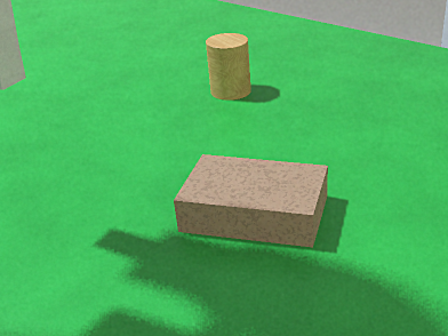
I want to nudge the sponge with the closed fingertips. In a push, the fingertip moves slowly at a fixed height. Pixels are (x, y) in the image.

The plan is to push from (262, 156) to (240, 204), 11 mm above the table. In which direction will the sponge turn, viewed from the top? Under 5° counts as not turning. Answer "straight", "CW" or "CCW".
CCW
